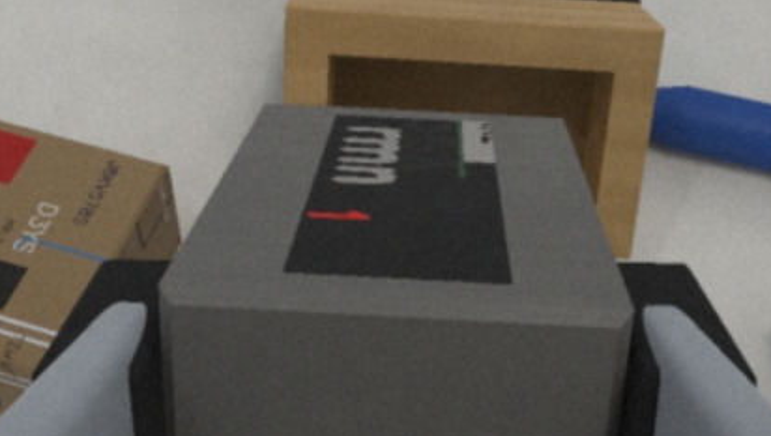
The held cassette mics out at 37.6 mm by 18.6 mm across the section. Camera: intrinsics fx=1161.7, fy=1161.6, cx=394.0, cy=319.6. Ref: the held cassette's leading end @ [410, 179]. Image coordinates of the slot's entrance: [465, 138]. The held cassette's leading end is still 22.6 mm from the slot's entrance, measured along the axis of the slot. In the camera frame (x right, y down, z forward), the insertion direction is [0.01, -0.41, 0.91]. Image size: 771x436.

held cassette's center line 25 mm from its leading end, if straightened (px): [409, 247]
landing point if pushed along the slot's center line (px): [410, 132]
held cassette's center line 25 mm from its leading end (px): [404, 246]
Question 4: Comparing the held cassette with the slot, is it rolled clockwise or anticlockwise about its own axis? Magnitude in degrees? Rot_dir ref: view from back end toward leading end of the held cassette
1° anticlockwise
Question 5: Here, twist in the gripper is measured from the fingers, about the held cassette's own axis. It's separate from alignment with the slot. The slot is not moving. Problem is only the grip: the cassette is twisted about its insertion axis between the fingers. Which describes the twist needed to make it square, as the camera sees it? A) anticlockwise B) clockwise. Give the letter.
A
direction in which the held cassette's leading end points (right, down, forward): [0.04, -0.41, 0.91]
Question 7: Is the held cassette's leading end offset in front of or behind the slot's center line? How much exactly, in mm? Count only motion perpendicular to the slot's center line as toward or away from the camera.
1.6 mm in front
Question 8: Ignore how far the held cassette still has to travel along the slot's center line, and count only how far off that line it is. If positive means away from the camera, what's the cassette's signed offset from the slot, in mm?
-1.6 mm
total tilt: 1°
